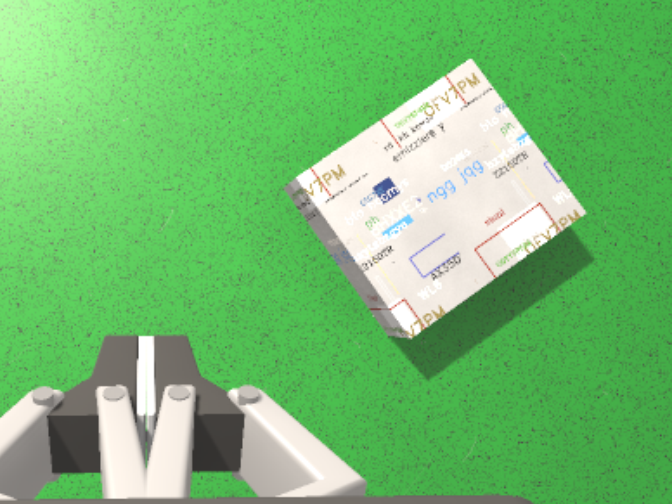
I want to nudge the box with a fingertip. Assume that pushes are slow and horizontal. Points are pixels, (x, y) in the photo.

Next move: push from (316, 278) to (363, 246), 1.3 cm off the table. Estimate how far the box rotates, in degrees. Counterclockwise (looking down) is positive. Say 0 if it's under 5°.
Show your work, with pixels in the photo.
In the photo, it goes mostly right.
The center of mass is at (428, 200).
The push's line passes through the center of mass.
Pushing right, through the center of mass, slides it with almost no turn.
Answer: 0
